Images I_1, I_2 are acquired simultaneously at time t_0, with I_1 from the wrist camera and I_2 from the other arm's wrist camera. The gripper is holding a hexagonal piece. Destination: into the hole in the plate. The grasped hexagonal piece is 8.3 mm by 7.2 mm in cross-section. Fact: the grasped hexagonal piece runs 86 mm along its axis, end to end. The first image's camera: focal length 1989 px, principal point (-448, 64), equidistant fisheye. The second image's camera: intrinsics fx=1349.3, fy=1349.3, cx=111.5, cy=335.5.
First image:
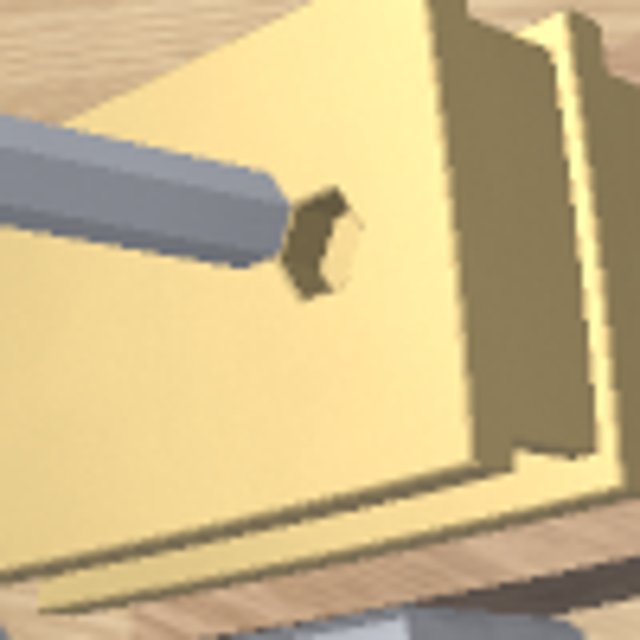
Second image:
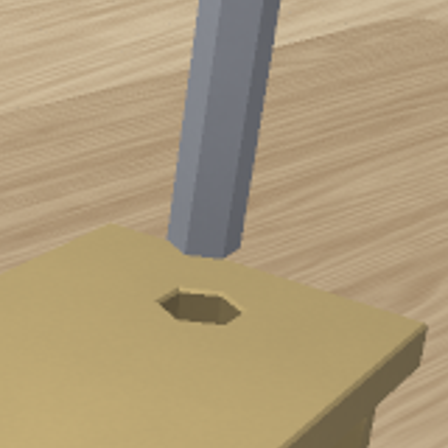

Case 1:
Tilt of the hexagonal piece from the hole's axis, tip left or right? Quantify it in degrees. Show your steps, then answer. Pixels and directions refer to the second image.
Tip at (203, 243)
20 mm back along its center line: (229, 69)
If it were straight, that would be at (225, 67)
The difference has a component of 3.9 px right
At about 9.57 px/mm, that's 3.9 / 9.57 = 0.4 mm
Its back end leans asin(0.4 / 20) = 1° that way, so its tip points left
Answer: Left, 1 degree

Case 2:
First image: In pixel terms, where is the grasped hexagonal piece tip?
(257, 221)

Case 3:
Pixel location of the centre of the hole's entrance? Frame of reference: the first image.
(317, 244)

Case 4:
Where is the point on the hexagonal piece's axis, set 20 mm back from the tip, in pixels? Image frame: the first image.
(72, 184)

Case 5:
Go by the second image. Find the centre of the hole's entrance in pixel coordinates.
(201, 305)

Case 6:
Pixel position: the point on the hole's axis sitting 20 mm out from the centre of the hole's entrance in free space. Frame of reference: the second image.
(223, 136)

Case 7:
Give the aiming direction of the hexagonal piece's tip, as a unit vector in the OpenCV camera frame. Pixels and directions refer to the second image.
[-0.10, 0.88, 0.47]

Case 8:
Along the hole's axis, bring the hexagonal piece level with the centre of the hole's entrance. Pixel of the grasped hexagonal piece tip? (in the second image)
(195, 303)

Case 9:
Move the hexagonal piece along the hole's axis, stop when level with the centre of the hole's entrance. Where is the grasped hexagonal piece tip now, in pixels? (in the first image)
(316, 236)
